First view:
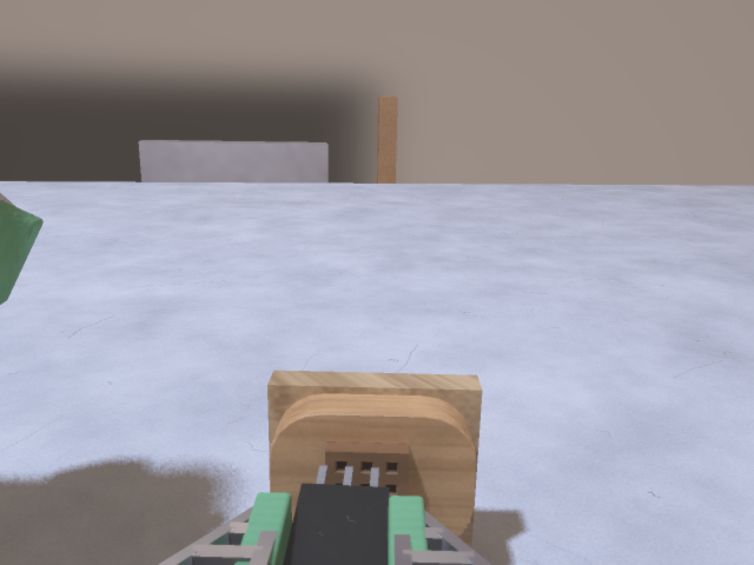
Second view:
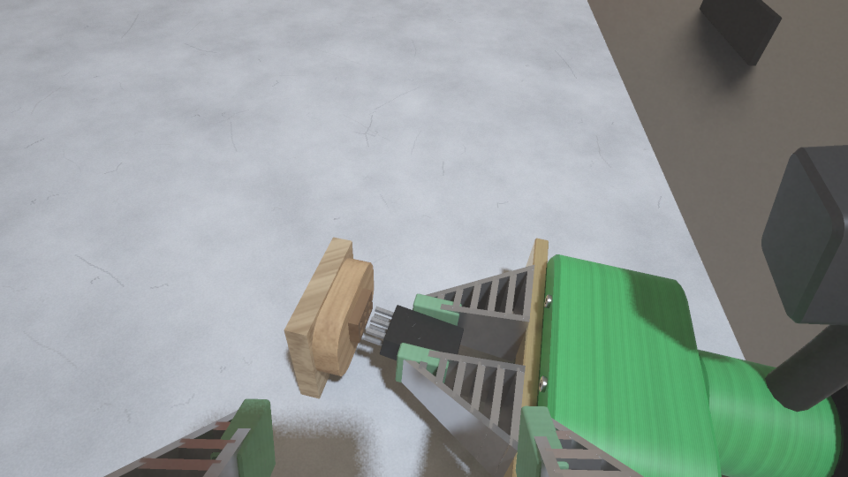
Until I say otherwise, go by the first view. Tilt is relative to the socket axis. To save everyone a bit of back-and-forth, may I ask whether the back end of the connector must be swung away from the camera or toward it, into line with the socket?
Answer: Toward
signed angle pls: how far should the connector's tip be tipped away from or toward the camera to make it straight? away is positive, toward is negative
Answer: +9.6°
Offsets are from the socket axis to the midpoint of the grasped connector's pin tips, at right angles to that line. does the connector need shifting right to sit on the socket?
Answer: yes
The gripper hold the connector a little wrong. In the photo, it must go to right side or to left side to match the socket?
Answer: Right side
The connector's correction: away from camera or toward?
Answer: Away from the camera.
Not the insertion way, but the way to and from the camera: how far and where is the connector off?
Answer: 1.3 mm too close to the camera
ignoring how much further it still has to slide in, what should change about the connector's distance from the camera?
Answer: make it farther
